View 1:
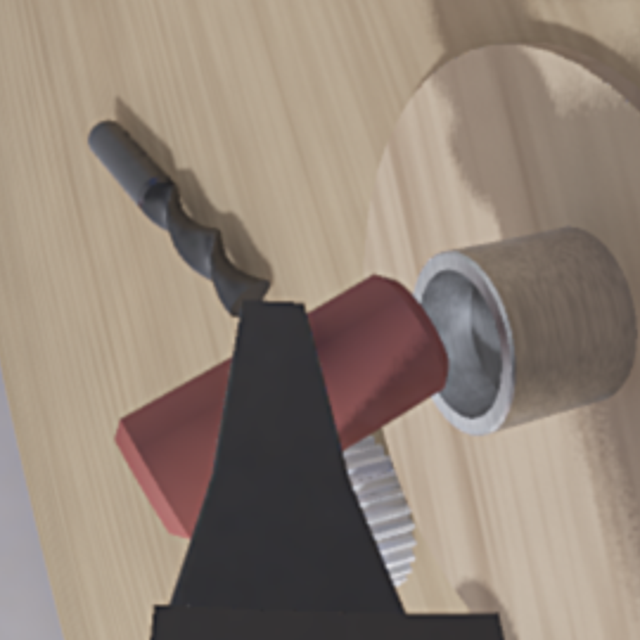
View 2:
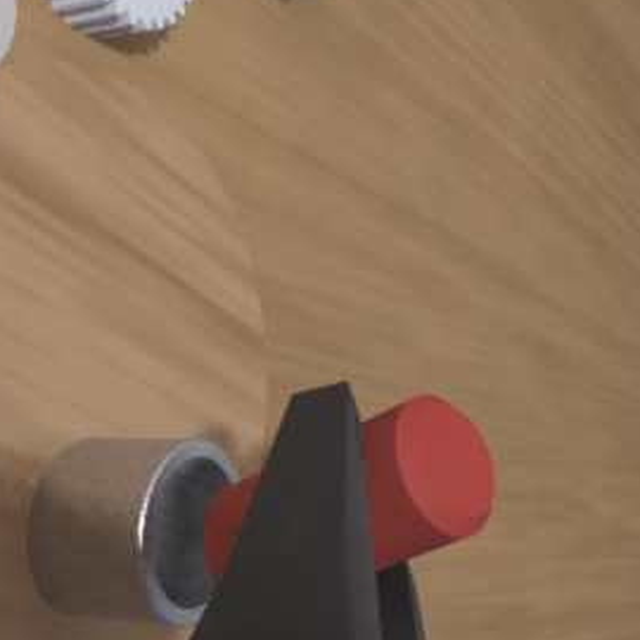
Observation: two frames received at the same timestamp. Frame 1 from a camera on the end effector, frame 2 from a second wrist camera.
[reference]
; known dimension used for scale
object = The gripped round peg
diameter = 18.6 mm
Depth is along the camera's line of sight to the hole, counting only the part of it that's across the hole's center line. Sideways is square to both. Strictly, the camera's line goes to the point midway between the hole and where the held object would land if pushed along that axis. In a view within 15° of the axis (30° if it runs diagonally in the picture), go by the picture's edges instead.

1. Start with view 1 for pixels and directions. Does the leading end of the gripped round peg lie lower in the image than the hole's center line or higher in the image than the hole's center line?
higher
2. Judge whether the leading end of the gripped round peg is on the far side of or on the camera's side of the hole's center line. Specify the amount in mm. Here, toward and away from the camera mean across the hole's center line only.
camera's side, 1.6 mm
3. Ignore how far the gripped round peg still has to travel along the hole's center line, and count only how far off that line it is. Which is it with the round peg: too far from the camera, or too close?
Too close to the camera, 1.6 mm.
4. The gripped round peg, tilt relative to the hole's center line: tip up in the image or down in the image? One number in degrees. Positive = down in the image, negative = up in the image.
-18.8
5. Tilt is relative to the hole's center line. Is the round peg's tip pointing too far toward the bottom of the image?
No
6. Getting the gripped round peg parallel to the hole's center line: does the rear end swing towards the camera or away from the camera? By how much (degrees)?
towards, 14.9°
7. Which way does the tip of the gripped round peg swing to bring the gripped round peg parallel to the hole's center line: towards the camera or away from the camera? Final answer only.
away
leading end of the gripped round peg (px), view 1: x=419, y=324
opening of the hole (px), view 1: x=458, y=344
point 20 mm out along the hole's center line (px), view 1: x=329, y=373
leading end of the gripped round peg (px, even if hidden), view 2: x=243, y=550
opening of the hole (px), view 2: x=196, y=531
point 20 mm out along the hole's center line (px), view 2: x=311, y=538
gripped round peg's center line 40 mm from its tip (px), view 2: x=440, y=466
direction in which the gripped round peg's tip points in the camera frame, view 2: [-0.69, 0.48, 0.54]
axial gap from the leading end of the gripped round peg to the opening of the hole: 6.2 mm
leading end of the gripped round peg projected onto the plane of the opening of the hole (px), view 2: x=208, y=547
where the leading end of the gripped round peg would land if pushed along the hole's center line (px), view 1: x=458, y=316
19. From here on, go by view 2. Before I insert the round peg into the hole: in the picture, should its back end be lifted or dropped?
Dropped
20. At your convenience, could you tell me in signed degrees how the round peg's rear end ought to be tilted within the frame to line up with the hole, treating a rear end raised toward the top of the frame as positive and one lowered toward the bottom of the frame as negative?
-17.3°
